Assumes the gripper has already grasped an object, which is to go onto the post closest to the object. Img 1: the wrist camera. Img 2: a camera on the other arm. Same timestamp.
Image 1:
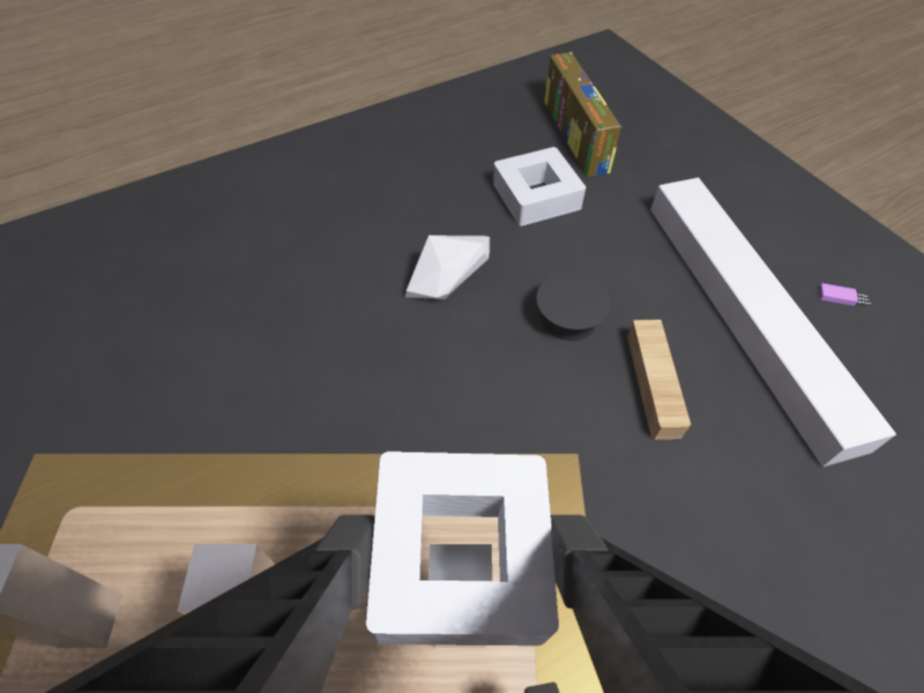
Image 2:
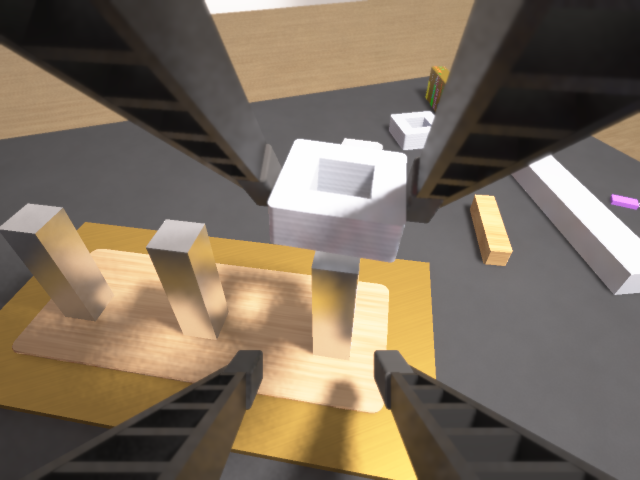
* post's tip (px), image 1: (460, 576)
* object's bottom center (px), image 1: (459, 555)
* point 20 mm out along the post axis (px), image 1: (460, 557)
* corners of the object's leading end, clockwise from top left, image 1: (384, 476), (534, 479), (547, 646), (370, 644)
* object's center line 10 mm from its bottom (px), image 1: (462, 543)
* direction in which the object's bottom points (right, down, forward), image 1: [-0.06, 0.57, 0.82]
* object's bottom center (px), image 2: (339, 213)
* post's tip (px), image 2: (337, 254)
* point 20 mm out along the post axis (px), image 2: (339, 216)
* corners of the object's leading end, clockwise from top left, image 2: (295, 174), (397, 188), (395, 264), (268, 243)
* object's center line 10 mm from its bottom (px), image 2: (341, 191)
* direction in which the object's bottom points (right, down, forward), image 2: [-0.06, 0.72, 0.69]
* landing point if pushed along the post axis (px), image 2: (337, 254)
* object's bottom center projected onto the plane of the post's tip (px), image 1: (460, 576)
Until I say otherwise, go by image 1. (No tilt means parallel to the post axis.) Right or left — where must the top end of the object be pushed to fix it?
It must be pushed to the left.
